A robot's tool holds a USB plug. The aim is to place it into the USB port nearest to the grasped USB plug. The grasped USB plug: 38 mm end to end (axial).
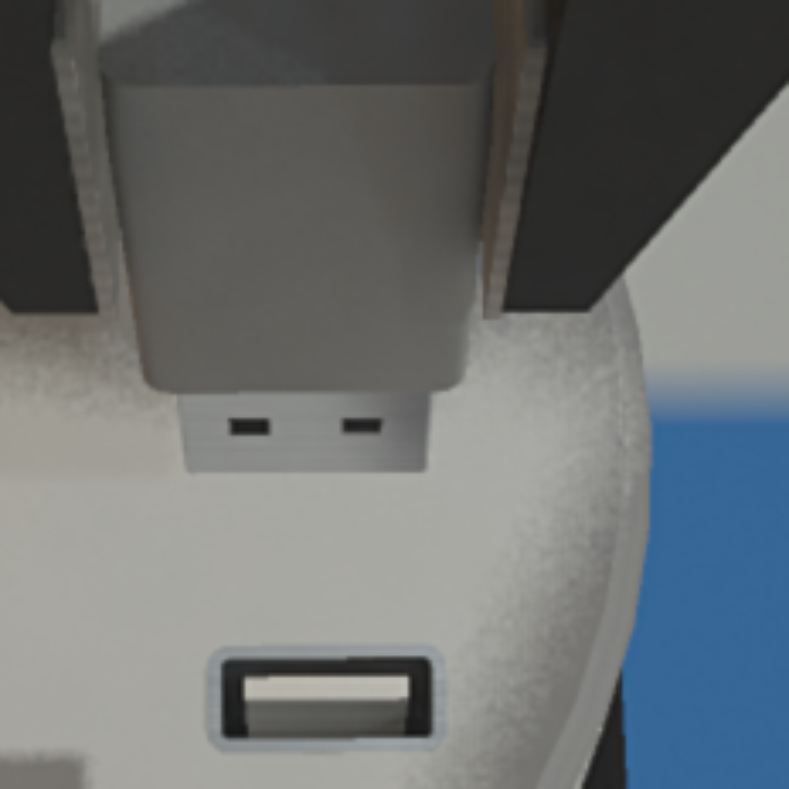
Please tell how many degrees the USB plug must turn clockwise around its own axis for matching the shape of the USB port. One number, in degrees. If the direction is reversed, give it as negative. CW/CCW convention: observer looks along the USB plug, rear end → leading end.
0

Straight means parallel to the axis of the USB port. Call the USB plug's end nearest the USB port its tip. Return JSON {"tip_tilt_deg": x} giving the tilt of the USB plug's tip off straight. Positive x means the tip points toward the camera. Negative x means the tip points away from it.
{"tip_tilt_deg": 2}

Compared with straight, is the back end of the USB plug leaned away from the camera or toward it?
Away from the camera

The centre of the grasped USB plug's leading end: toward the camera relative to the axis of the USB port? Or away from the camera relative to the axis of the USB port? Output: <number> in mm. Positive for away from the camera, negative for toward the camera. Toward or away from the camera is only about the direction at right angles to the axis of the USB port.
5
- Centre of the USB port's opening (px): (327, 698)
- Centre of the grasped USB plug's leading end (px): (306, 433)
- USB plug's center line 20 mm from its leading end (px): (302, 235)
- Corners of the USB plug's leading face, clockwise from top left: (185, 392), (426, 391), (428, 474), (184, 475)
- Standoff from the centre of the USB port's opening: 28 mm
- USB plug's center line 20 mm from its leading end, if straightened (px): (306, 247)
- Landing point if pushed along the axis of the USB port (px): (306, 619)
